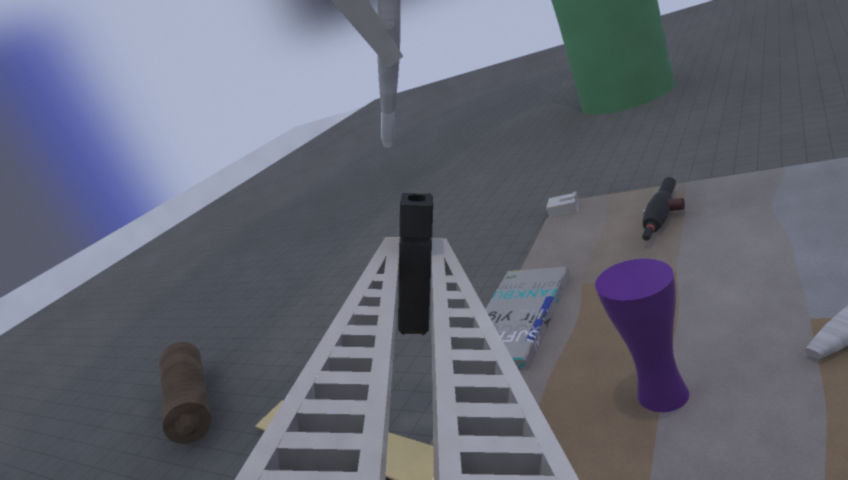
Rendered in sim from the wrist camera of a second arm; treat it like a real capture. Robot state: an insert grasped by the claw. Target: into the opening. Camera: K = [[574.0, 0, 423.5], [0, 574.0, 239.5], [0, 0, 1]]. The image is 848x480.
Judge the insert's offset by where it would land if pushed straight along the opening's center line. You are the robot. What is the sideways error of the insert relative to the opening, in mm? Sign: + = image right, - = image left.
-8 mm
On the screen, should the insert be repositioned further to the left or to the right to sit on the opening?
It should be repositioned further to the right.
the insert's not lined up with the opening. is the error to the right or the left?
to the left
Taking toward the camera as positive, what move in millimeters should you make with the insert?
26 mm
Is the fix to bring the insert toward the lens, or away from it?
Toward the lens, 26 mm.
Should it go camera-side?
Yes.
